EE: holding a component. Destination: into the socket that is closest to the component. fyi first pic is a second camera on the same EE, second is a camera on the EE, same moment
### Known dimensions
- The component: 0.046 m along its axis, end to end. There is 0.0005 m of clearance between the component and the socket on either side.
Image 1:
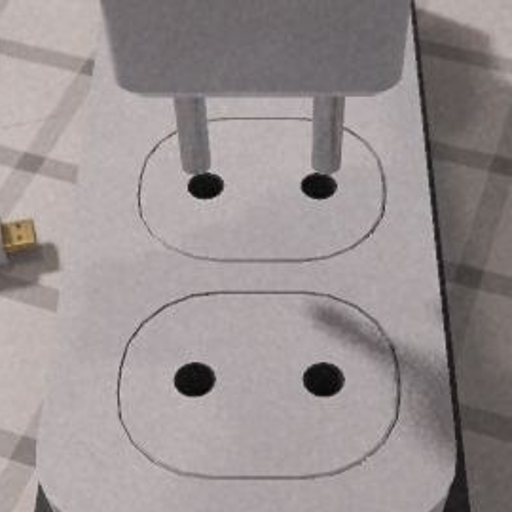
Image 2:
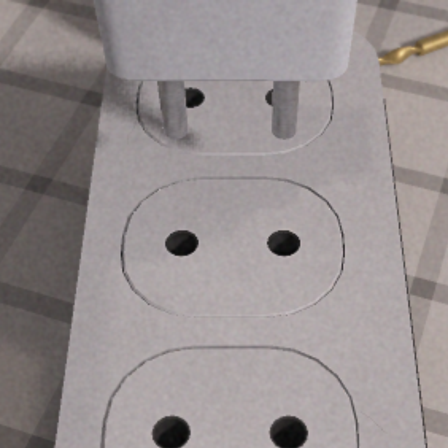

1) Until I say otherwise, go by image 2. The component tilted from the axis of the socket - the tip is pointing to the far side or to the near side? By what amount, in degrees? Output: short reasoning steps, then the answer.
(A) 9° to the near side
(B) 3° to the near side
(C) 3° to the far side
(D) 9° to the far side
If it were straight, the component would be seen about 47° from end-on
It's seen about 44° from end-on
Its top leans 47 - 44 = 3° to the near side, so its tip points to the far side
=> C

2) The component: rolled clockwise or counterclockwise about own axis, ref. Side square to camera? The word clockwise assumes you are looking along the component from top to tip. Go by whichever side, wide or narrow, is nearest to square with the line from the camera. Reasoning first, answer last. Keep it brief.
Across its tip, its midline runs from x=164, y=131 to x=295, y=132
Square to the camera, that would run from x=164, y=133 to x=295, y=130
So it's rolled about 2° clockwise
=> Clockwise

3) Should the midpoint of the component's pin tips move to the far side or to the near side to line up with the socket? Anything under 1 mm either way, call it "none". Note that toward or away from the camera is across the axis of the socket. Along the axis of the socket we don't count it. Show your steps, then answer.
Image 2: tip at x=230, y=132, socket at x=232, y=243
Image 1: tip at x=261, y=167, socket at x=262, y=185
Let g be the gap along the axis, d the offset away from image 2's camera, and s the offset to the right in image 2
s ≈ 0.1 mm
In image 2 it looks 19.3 mm out along the axis: 0.64 g + 0.77 d = 19.3
In image 1 it looks 2.6 mm out along the axis: 0.71 g - 0.7 d = 2.6
Solving: g = 15.6 mm, d = 12.1 mm
=> Near side
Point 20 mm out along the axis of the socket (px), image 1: x=259, y=86
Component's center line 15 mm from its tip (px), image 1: x=258, y=77
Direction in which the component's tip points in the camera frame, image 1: [0.00, 0.53, 0.85]
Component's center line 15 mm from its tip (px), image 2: x=228, y=62
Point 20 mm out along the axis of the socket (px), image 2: x=230, y=164
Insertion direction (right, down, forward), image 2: [0.00, 0.49, 0.87]
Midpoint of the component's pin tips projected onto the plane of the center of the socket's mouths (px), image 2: x=231, y=194
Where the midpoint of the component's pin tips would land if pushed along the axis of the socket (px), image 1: x=263, y=240
